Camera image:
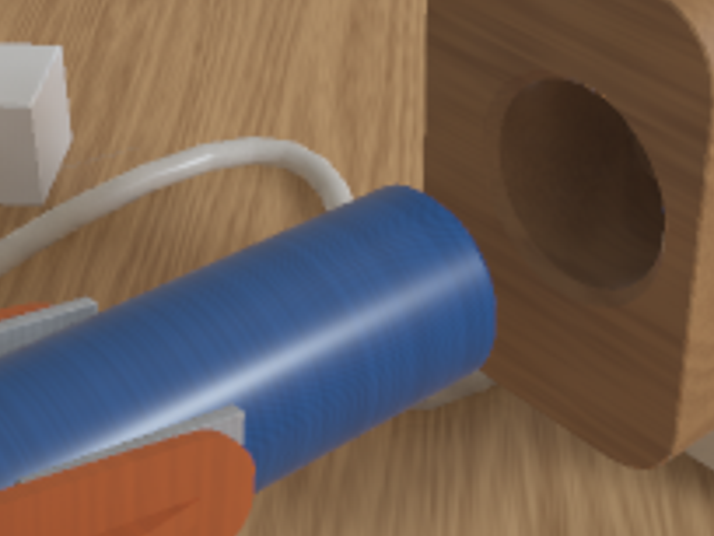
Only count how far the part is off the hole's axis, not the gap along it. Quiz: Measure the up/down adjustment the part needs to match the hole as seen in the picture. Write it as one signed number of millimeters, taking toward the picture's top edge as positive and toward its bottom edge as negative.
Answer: +2.1 mm
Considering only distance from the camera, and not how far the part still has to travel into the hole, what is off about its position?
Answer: It is too far from the camera
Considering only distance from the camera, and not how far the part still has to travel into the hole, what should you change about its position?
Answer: Move it closer to the camera
